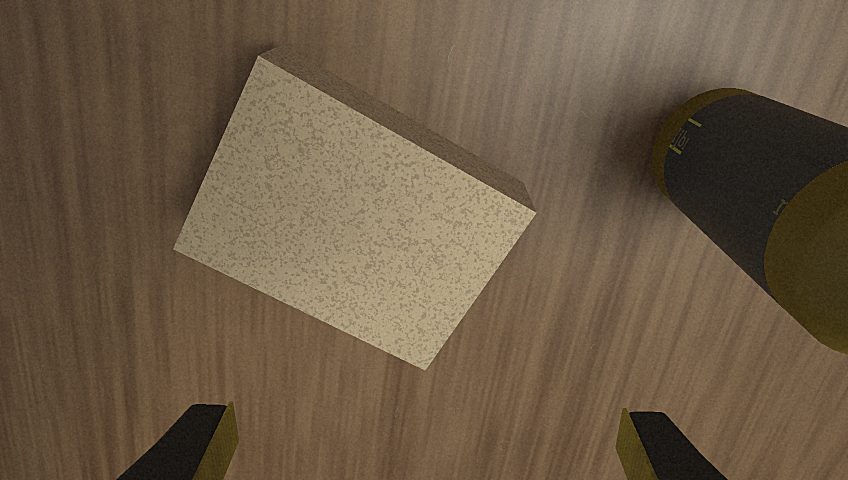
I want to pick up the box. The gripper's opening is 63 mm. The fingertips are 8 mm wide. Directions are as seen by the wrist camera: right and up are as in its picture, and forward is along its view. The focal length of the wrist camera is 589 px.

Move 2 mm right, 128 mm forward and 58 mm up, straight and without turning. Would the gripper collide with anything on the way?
Yes.

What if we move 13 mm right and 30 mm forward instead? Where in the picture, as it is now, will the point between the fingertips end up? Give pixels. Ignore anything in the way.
(485, 381)

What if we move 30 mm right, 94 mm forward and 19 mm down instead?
(516, 392)

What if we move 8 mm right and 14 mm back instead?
(481, 458)

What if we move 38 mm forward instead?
(426, 372)
